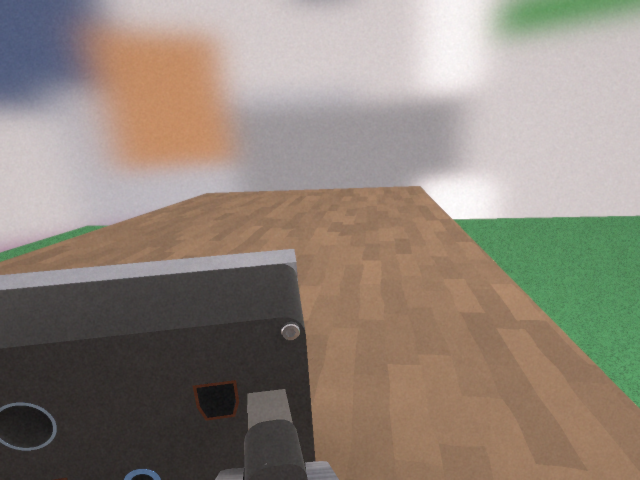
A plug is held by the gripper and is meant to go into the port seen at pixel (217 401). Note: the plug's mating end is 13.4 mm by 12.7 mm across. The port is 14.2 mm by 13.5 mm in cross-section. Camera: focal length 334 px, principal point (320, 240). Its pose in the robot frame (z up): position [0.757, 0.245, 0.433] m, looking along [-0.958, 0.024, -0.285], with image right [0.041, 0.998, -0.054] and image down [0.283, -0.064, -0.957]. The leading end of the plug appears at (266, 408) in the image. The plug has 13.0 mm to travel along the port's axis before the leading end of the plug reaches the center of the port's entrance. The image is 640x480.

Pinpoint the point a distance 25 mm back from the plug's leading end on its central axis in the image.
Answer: (273, 465)
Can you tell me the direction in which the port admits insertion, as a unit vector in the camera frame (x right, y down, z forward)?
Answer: [-0.12, -0.28, 0.95]
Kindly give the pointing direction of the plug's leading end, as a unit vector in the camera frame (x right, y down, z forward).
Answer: [-0.23, -0.13, 0.97]
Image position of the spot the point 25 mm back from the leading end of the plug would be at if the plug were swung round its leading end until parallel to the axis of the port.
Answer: (264, 478)
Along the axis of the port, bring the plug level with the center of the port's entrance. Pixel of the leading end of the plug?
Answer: (267, 382)
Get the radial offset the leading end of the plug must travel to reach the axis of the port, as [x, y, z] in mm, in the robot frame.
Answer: [1.6, -19.3, -5.2]
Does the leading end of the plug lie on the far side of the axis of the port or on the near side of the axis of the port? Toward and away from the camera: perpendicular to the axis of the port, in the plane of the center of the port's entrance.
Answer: Near side
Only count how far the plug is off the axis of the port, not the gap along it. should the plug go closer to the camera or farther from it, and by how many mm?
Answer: farther from the camera, 9 mm
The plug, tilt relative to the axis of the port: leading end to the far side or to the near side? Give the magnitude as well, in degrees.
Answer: Far side, 9°
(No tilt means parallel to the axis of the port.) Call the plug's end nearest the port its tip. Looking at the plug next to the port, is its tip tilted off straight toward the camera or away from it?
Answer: Its tip is tilted off away from the camera.
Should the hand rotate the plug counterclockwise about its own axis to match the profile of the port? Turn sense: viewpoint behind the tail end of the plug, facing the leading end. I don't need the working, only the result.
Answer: Yes
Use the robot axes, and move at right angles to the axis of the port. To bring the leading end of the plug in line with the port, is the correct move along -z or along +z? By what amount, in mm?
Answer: -z, 5 mm
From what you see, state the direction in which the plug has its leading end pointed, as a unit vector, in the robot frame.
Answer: [-0.97, -0.19, -0.14]
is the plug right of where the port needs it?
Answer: yes
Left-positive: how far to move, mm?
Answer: 18 mm
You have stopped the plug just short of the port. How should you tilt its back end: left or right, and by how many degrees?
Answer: Left, 4°
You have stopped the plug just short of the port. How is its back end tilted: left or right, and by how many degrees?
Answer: Right, 4°
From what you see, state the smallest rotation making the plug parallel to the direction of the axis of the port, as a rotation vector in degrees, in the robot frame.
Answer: [-1, 8, -7]
